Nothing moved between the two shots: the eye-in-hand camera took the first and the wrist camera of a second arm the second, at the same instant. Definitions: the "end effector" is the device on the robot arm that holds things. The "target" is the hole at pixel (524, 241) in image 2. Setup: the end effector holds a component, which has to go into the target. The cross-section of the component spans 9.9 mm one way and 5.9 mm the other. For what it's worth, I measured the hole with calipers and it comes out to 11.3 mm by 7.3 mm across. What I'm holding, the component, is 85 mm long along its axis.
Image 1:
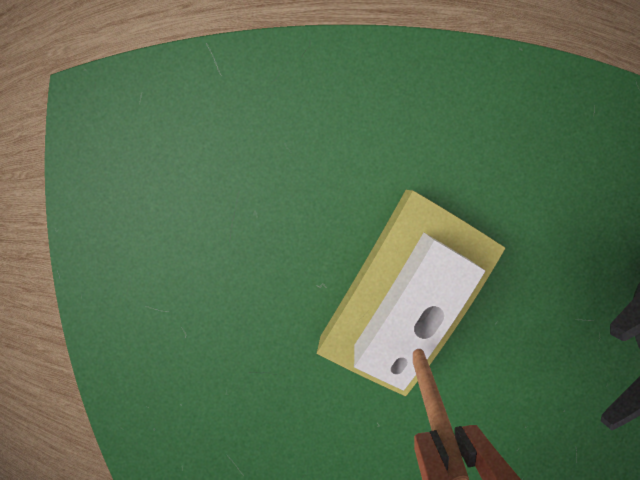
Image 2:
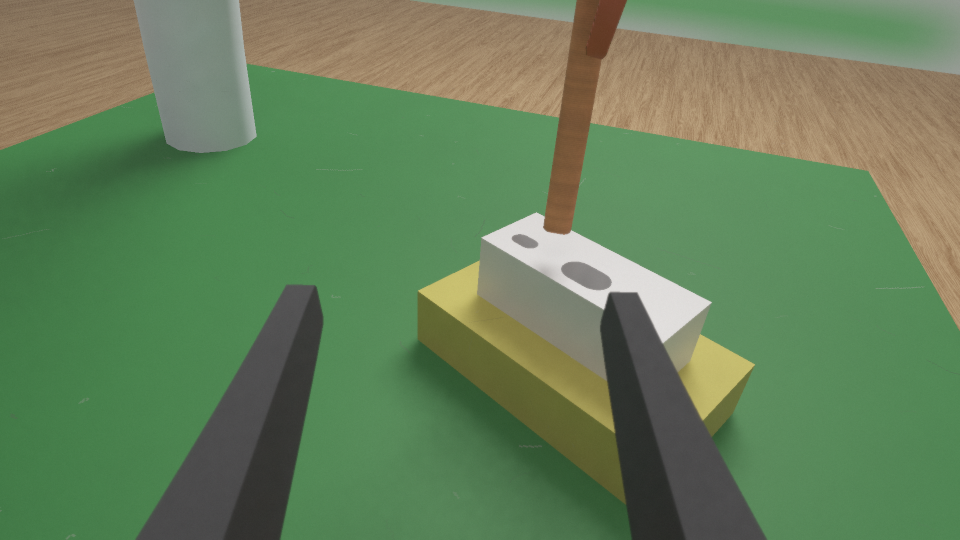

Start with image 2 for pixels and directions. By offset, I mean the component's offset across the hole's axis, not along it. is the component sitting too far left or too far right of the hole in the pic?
too far right

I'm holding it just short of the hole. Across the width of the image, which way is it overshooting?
To the right.

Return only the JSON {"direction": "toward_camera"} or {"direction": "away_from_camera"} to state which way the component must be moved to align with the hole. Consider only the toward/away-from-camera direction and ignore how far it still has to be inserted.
{"direction": "away_from_camera"}

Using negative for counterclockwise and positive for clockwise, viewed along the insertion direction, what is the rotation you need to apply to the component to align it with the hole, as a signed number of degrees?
+33.4°

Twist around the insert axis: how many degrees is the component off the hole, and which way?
33.4°, counterclockwise

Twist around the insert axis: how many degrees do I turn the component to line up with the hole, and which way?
33.4°, clockwise
